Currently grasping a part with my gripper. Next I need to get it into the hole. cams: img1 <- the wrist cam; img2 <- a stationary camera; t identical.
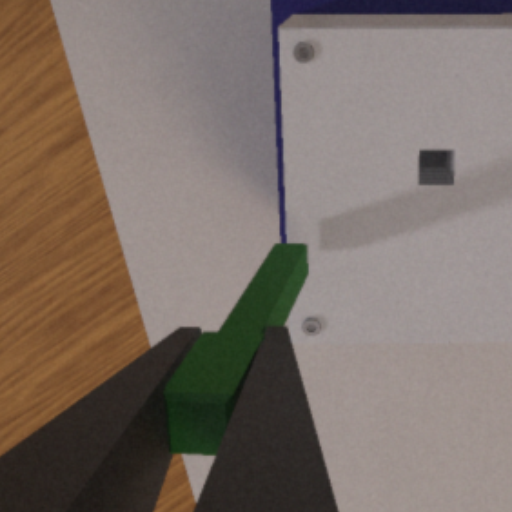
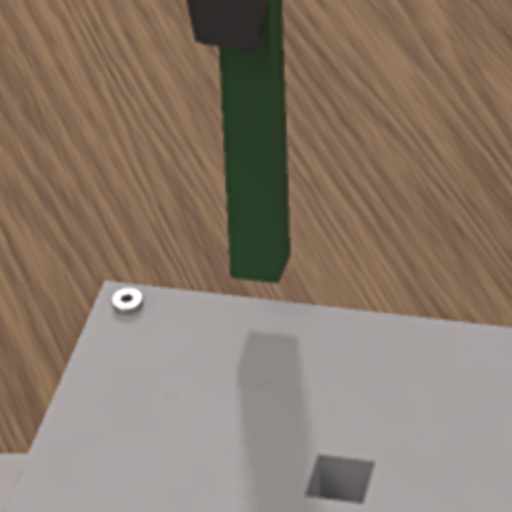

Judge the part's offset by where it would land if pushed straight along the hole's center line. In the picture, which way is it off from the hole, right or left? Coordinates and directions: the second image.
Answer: left
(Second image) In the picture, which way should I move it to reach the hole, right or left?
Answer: right
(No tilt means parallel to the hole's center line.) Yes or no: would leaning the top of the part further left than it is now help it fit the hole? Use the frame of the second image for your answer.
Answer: yes
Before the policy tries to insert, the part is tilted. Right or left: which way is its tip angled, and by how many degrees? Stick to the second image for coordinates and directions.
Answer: Left, 2 degrees
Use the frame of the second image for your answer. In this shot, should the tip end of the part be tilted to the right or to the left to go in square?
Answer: It should be tilted to the right.
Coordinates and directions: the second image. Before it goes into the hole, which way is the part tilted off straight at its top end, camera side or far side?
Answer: Far side
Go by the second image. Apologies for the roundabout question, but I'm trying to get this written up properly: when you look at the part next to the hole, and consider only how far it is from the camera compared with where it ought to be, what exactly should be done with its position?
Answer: Move it closer to the camera
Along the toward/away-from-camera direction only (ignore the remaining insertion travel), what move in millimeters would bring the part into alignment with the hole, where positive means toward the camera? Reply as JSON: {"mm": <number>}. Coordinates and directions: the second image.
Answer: {"mm": 38.2}
